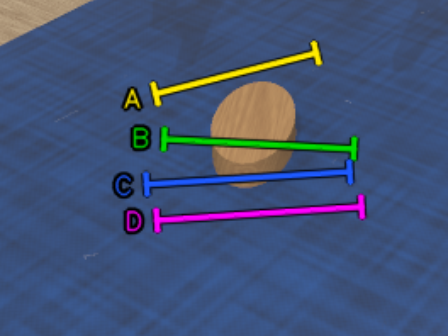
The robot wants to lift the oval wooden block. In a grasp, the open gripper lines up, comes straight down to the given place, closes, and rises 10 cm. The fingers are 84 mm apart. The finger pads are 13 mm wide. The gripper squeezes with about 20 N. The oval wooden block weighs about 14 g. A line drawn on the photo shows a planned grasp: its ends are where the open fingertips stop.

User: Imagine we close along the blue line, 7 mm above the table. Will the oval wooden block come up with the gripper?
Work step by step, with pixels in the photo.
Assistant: Open fingertips: (146, 184) and (349, 171)
Way in: clear.
The fingers overlap it by 6 mm from their tips.
They meet a corner or a slope.
That's too steep for friction to hold.
Answer: No
